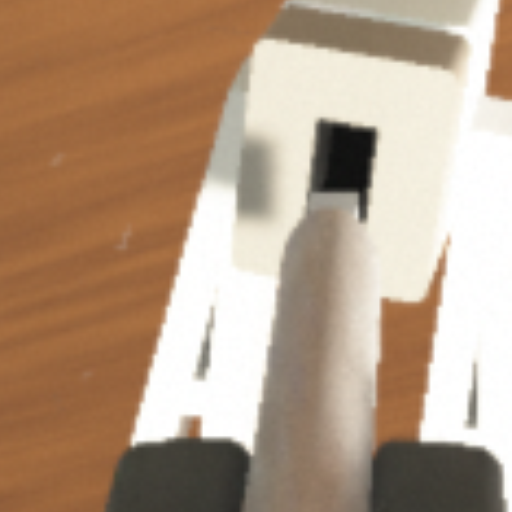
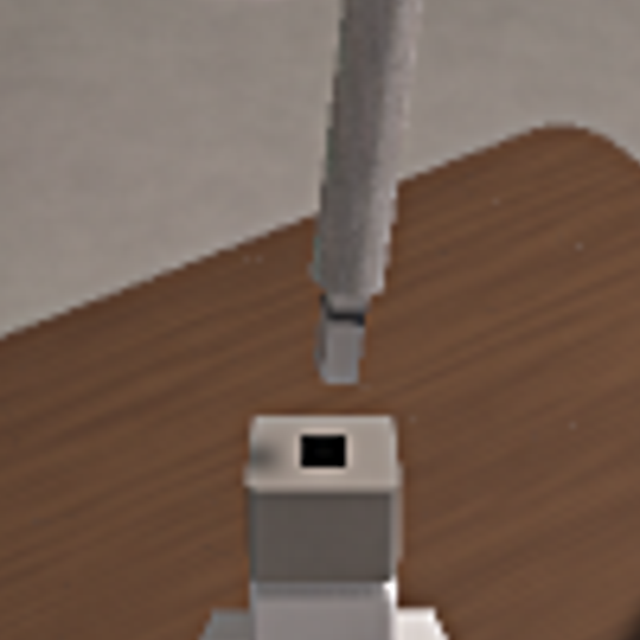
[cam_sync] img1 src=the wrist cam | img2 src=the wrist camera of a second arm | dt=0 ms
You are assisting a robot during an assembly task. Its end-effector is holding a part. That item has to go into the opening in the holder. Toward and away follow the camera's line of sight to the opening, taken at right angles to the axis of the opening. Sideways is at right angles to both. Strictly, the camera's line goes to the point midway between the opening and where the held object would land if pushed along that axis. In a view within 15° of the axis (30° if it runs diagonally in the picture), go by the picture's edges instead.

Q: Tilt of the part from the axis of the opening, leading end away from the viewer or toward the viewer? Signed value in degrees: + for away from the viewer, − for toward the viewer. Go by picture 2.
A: -1

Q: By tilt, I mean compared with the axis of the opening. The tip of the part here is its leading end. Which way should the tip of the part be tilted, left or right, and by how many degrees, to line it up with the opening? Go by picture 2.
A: Right, 7 degrees

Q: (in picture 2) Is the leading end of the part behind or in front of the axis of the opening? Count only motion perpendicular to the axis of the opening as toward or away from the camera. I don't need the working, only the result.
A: In front

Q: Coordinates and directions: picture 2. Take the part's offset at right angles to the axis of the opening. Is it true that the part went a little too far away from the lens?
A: No

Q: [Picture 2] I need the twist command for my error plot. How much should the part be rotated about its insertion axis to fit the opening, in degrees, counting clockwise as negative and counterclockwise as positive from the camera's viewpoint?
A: -7°

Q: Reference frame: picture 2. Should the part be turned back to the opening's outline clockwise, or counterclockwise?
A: clockwise

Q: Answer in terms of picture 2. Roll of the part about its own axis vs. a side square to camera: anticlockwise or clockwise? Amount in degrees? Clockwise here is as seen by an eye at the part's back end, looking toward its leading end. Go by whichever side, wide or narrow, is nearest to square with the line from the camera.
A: Can't tell exactly from this view: somewhere between 28° clockwise and 18° anticlockwise. I'd look again from closer, or from another side.

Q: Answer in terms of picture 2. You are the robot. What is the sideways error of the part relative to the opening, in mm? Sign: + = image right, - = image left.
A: +1.1 mm

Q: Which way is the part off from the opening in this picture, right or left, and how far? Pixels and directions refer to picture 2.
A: Right, 1.1 mm

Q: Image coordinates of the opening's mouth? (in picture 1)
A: [341, 173]

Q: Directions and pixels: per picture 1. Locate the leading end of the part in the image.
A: [334, 234]

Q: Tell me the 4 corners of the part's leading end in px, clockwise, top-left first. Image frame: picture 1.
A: [310, 190], [359, 191], [358, 277], [311, 277]

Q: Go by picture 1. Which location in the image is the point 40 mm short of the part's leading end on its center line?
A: [311, 466]

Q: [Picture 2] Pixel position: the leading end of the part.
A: [334, 371]

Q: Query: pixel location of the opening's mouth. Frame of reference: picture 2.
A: [323, 450]

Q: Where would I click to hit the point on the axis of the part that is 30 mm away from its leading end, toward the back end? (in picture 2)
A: [376, 45]

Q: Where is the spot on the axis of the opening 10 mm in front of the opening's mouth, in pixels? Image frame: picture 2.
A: [323, 354]

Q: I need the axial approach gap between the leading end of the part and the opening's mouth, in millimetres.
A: 8.8 mm

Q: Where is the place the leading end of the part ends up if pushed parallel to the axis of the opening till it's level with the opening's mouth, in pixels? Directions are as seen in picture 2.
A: [334, 456]

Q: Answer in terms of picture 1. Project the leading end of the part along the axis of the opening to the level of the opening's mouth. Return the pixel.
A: [353, 195]

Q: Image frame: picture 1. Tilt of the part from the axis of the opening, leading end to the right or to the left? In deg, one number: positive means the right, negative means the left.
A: -6

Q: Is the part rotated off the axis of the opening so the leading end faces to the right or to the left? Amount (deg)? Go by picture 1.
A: Left, 6°
